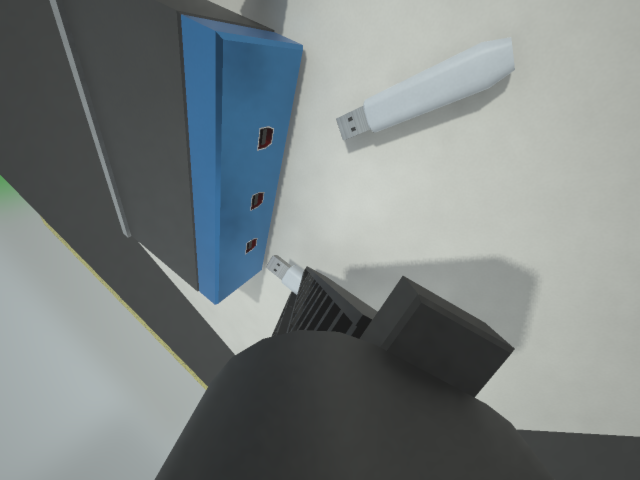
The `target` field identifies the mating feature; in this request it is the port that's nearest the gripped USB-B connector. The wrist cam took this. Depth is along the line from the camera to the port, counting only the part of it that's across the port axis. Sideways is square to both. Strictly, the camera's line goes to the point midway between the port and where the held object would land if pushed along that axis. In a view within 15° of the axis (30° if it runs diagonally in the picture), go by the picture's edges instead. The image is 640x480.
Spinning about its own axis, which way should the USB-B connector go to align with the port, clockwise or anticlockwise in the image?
It should go anticlockwise.
